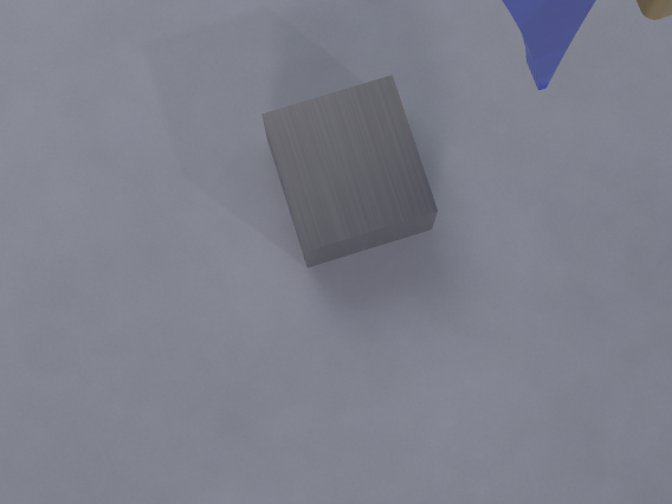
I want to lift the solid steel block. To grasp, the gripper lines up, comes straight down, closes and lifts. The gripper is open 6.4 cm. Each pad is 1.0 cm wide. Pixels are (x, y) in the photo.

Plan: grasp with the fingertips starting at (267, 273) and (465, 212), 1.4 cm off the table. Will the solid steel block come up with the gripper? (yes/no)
yes
